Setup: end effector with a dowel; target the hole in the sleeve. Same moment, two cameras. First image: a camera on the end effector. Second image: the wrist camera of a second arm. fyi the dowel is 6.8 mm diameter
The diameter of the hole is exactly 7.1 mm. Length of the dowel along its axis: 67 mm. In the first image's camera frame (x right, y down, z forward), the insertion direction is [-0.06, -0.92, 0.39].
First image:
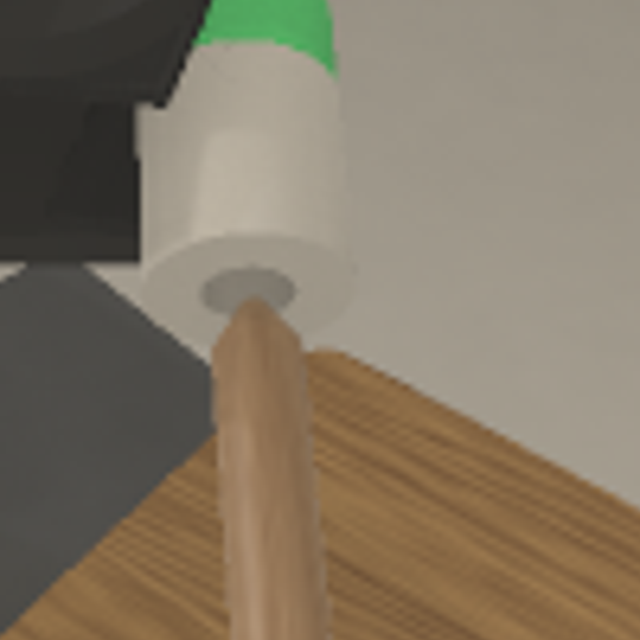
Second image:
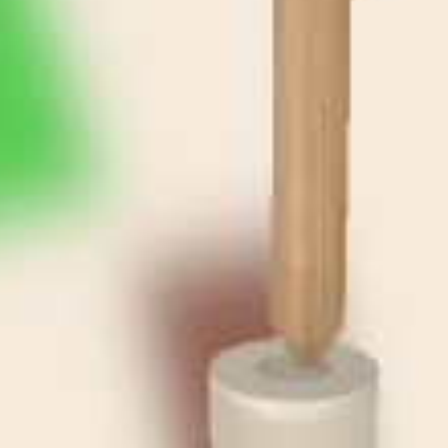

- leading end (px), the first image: [253, 303]
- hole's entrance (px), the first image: [248, 293]
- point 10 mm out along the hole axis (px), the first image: [254, 412]
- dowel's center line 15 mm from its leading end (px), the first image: [268, 484]
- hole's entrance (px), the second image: [294, 367]
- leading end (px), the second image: [307, 365]
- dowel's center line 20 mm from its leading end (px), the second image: [310, 151]
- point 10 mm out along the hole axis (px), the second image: [295, 264]
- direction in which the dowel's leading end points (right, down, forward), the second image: [-0.01, 0.95, 0.31]
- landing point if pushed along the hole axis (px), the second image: [307, 366]
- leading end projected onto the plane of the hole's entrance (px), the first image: [253, 301]

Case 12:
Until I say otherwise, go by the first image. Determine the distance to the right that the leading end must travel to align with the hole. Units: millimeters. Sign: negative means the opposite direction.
-0.3

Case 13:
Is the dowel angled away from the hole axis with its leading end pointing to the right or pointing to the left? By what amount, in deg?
1 degree left
